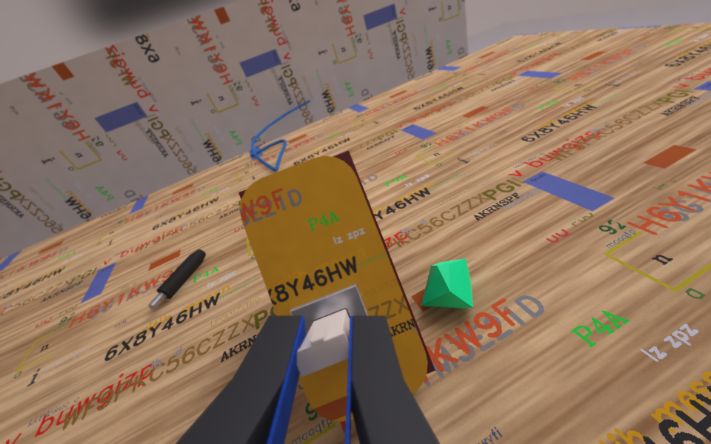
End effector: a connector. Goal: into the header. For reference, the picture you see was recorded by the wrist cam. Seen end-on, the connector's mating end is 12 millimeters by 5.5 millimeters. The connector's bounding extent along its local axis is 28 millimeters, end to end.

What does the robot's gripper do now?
It's lined up and straight, so guide it straight in.
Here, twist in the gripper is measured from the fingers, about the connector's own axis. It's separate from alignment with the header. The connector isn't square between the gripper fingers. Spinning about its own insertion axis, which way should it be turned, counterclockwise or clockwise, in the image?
clockwise
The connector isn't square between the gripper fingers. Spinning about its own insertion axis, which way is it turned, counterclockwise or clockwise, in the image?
counterclockwise
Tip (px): [332, 322]
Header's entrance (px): [332, 322]
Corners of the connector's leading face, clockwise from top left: [312, 321], [345, 308], [351, 323], [318, 337]
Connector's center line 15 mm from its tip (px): [327, 337]
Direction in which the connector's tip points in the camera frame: [0.00, 0.06, 1.00]
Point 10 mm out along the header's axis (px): [329, 332]
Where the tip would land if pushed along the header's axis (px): [332, 322]
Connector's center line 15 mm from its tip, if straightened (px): [327, 337]
